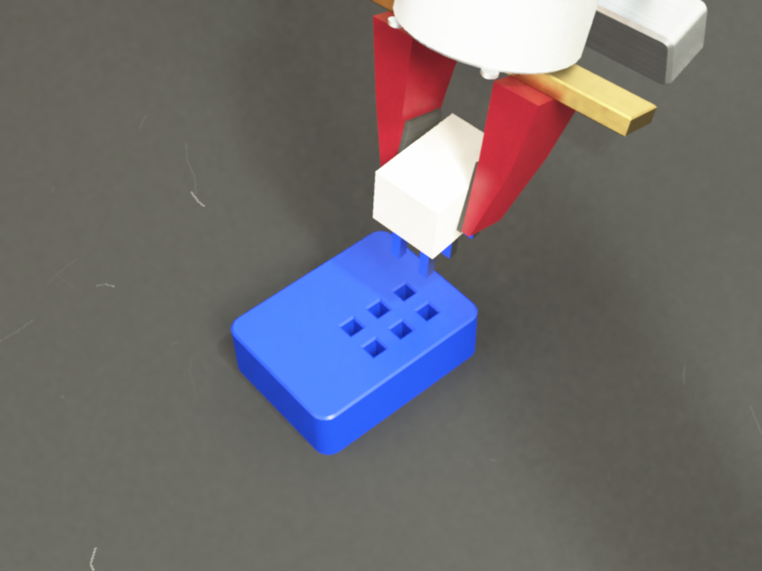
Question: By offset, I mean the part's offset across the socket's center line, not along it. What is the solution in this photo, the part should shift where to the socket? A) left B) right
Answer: A

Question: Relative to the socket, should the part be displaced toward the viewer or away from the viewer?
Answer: Toward the viewer

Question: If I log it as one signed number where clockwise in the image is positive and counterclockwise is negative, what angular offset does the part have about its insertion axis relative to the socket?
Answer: -8°

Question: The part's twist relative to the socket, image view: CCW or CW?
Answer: CCW

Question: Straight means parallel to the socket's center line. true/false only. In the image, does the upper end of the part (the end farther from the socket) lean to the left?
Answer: false

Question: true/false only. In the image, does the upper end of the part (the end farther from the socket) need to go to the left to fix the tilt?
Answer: true

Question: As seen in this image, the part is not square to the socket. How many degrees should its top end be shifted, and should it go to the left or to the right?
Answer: 4 degrees, to the left
